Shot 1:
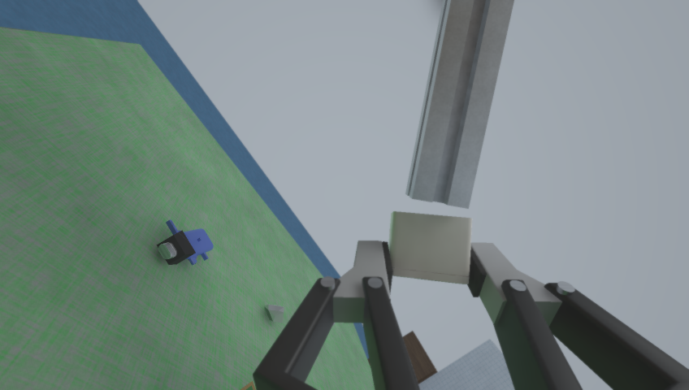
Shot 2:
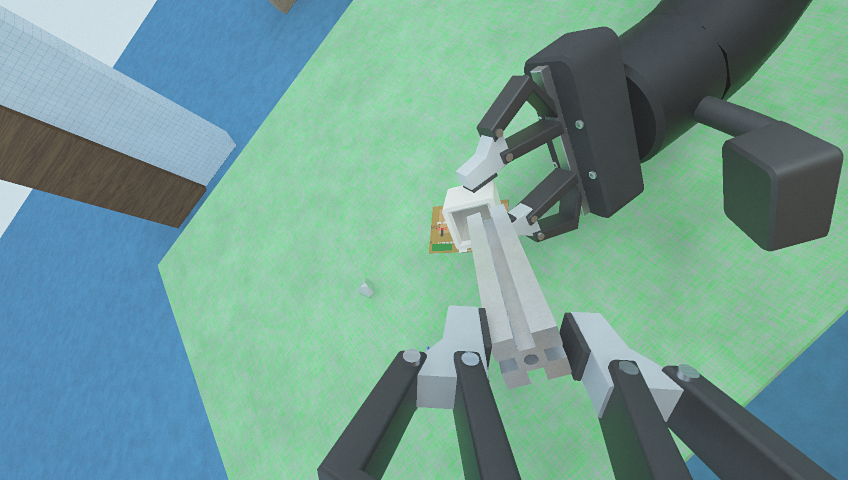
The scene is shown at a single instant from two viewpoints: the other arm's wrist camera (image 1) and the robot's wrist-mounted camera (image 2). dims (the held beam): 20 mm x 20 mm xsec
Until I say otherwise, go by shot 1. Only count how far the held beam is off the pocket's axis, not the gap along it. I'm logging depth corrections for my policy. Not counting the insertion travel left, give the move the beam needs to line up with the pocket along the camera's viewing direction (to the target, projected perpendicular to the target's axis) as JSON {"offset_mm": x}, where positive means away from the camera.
{"offset_mm": 9.5}
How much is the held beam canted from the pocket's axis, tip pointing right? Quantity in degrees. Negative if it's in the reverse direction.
-7
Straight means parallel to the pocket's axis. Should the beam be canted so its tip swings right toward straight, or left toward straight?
Right
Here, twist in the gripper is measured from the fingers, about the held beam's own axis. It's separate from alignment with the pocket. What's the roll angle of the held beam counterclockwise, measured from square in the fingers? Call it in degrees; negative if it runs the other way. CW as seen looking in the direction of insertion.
+25
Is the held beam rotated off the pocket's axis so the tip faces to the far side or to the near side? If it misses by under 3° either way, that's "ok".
Far side
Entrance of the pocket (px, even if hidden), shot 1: (426, 215)
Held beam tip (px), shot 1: (433, 200)
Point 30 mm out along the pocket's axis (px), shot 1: (431, 146)
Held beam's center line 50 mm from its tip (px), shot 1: (460, 69)
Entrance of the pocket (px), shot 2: (473, 225)
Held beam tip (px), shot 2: (490, 226)
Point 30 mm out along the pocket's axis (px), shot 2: (470, 259)
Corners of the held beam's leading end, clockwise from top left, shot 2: (466, 216), (503, 203), (514, 235), (478, 247)
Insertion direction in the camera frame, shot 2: [0.17, -0.58, 0.79]
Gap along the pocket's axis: 5.6 mm
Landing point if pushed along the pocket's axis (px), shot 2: (490, 220)
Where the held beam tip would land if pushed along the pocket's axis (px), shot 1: (432, 215)
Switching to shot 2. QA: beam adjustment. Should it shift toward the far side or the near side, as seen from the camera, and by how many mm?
Far side, 3.8 mm
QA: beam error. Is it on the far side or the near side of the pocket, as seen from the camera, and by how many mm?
Near side, 3.8 mm
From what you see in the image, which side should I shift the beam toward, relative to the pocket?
The left
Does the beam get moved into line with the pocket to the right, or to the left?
left
